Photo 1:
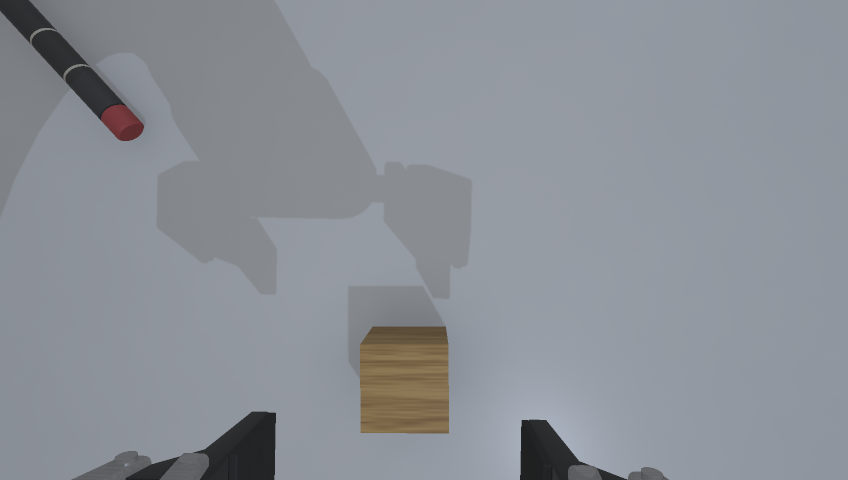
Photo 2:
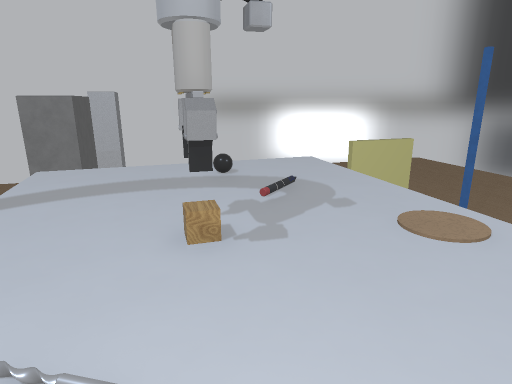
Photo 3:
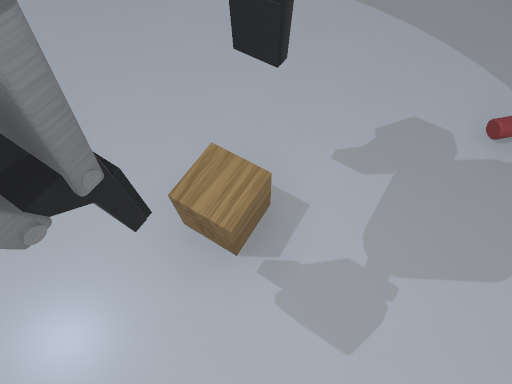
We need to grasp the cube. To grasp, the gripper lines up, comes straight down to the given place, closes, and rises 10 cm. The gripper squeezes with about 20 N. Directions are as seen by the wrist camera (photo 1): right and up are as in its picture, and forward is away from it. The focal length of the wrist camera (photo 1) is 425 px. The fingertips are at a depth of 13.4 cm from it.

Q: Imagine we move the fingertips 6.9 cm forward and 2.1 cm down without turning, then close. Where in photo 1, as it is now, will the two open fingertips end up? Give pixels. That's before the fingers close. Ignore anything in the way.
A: (325, 421) and (486, 425)

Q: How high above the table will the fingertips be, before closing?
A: 1.8 cm

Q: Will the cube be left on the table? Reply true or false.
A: false
